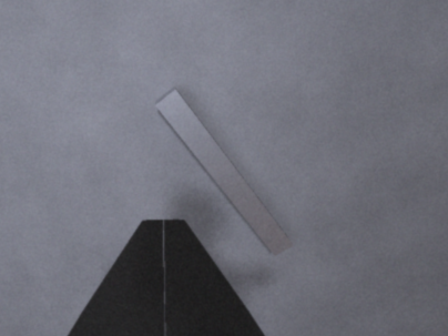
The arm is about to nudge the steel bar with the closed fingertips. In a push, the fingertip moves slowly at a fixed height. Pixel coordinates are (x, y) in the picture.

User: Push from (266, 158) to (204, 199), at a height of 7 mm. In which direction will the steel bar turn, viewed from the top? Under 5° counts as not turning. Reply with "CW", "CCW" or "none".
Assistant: CW
